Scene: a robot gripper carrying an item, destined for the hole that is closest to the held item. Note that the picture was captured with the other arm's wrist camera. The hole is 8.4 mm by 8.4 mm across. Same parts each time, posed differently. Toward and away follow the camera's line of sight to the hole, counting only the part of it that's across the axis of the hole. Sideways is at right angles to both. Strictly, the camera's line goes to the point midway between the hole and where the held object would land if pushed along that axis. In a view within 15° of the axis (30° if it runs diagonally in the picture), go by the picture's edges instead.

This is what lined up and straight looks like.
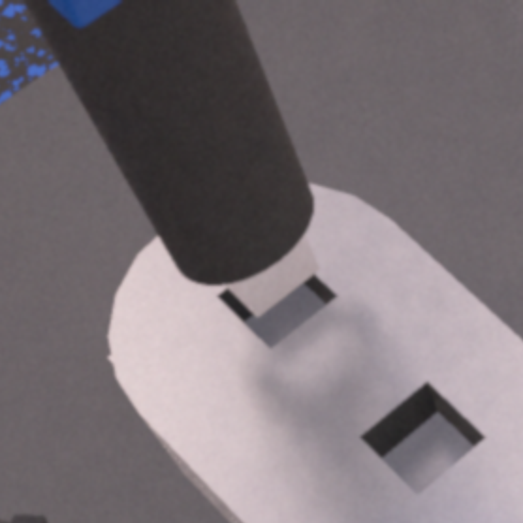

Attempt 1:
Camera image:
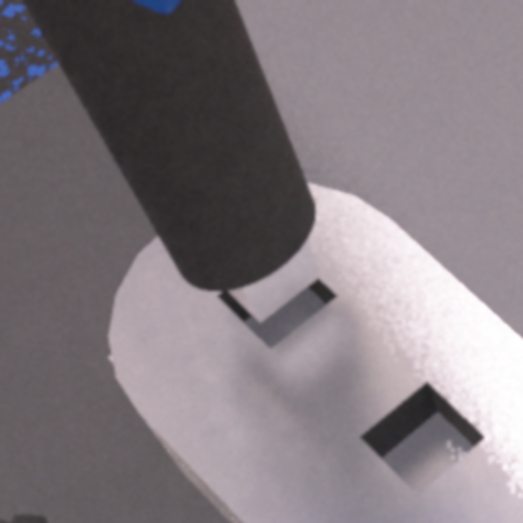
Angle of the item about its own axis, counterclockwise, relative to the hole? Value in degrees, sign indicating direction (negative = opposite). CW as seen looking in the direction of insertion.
0

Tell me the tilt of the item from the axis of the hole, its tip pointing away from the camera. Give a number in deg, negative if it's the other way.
0
